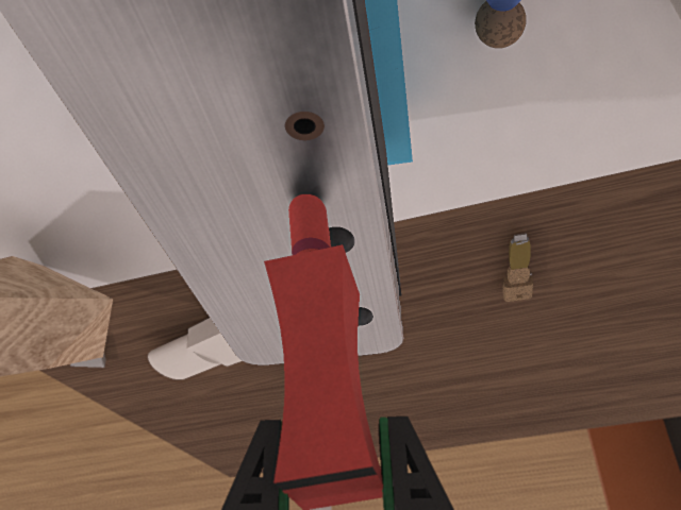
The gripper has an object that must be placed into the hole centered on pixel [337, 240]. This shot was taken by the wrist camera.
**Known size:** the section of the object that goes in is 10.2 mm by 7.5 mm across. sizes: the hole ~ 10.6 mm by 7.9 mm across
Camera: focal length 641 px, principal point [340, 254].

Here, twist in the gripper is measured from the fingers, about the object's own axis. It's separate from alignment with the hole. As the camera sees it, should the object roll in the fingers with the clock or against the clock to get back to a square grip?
with the clock
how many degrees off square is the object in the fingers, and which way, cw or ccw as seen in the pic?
11° ccw
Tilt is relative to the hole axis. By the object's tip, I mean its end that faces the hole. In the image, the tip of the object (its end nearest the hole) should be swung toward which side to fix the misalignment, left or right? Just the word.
right
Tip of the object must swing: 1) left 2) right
2
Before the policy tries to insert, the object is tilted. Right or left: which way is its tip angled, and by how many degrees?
Left, 4 degrees
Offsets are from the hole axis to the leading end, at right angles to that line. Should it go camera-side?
No.
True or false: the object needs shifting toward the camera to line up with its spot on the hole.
False
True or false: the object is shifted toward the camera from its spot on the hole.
True
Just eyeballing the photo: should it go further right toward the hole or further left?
It should go further right.
